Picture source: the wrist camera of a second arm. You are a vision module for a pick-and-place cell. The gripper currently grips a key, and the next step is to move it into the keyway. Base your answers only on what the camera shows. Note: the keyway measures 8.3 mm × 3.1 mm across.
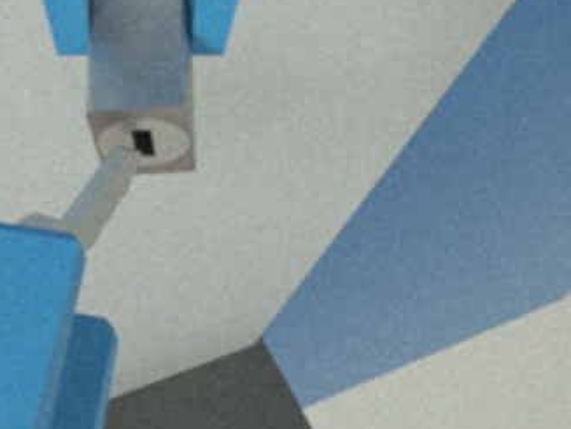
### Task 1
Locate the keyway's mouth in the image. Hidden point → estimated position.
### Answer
(143,143)
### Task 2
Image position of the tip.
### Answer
(132,155)
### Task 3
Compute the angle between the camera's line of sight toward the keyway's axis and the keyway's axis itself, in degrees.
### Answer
60.1°
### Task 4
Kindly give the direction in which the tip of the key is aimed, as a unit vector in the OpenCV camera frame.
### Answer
[0.44, -0.66, 0.60]
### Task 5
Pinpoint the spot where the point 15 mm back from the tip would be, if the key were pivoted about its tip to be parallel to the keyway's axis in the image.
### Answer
(132,246)
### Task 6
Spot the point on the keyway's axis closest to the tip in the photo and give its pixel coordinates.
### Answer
(143,156)
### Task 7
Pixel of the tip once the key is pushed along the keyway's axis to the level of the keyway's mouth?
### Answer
(132,141)
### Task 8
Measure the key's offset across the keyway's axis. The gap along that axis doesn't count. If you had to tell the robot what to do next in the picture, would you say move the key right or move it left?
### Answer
I'd say move it right.
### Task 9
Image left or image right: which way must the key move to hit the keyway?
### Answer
Image right
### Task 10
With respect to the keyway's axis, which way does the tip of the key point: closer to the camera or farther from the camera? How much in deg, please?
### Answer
farther, 16.1°
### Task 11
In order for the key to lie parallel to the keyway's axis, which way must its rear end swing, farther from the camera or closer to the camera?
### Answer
farther
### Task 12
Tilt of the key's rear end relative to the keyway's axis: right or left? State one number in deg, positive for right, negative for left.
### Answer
-26.4
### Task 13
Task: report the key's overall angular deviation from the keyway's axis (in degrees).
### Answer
30.6°
